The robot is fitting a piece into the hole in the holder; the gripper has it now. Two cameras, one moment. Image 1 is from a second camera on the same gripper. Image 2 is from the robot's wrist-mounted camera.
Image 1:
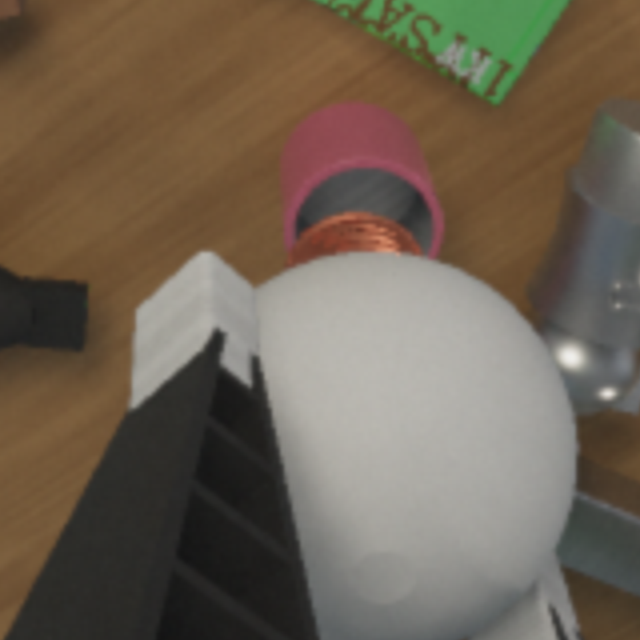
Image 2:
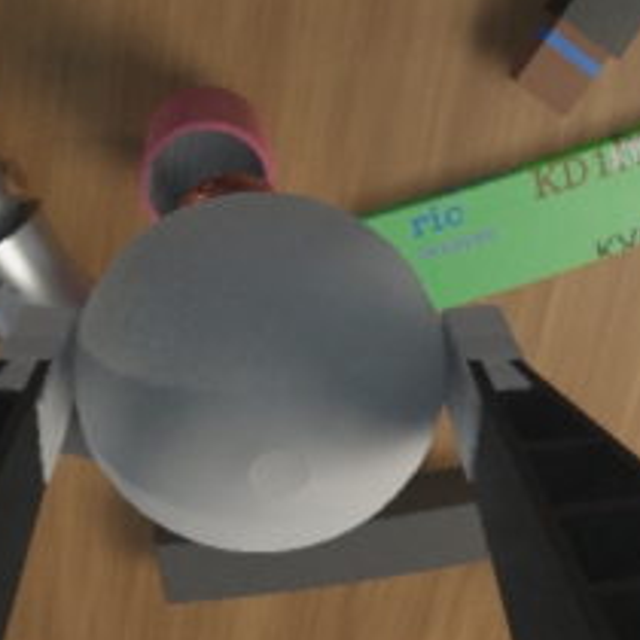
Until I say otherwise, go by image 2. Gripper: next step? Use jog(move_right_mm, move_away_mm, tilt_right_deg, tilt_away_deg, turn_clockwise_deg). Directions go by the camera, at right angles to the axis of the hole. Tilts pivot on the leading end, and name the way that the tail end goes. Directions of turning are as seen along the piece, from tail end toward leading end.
jog(-5.2, -0.1, -3, 0, 0)
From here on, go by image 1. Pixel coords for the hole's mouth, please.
(364, 232)
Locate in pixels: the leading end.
(356, 276)
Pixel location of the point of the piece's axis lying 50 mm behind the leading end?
(370, 422)
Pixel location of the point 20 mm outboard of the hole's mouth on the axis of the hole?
(372, 279)
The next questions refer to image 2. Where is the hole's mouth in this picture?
(207, 186)
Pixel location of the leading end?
(232, 228)
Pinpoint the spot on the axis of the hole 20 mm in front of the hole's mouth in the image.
(207, 218)
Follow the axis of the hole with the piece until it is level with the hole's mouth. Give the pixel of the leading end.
(230, 186)
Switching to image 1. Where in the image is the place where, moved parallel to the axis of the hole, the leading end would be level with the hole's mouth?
(346, 215)
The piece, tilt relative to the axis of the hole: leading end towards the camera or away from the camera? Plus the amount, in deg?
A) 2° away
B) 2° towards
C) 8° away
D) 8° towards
A
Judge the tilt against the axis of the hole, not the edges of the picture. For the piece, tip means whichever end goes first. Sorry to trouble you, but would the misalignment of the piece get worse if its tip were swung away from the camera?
Yes
